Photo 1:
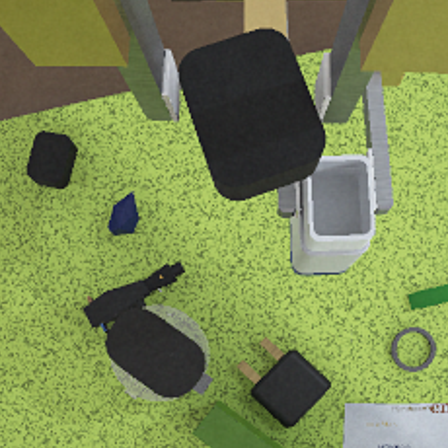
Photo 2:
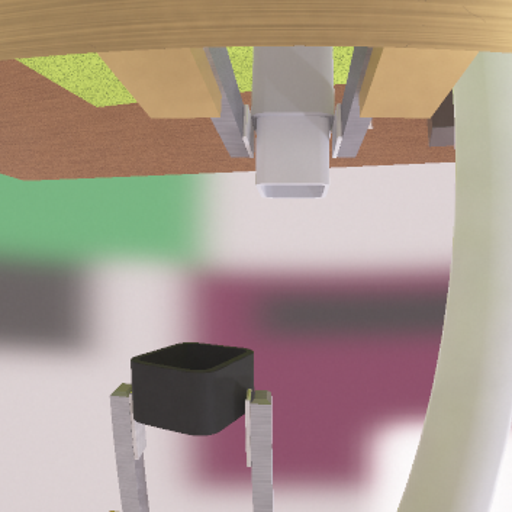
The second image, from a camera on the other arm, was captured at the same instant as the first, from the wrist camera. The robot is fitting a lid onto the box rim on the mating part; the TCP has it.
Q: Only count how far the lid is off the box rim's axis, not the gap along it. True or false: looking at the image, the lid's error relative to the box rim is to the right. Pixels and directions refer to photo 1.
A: False
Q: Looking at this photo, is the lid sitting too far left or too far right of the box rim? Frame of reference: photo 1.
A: It's sitting too far left.
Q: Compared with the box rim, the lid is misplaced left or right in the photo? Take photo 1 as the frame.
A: Left
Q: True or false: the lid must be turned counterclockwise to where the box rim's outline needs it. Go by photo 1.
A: False
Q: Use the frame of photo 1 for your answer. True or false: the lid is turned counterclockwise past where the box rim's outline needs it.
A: True
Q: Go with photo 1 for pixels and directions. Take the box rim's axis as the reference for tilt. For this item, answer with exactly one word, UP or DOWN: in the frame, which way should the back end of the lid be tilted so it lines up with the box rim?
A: UP
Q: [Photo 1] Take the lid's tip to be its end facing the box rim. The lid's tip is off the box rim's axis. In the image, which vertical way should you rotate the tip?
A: Down
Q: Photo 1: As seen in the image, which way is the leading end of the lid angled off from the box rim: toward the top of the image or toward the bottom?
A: top
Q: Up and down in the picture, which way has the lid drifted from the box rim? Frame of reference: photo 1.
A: Up
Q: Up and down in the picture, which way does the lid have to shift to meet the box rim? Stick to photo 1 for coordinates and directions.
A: Down
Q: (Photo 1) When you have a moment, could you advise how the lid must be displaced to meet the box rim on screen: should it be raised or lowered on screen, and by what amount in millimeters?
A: Lowered, 6.4 mm
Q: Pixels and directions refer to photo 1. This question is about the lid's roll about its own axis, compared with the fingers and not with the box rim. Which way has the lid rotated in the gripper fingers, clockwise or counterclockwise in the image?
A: Counterclockwise
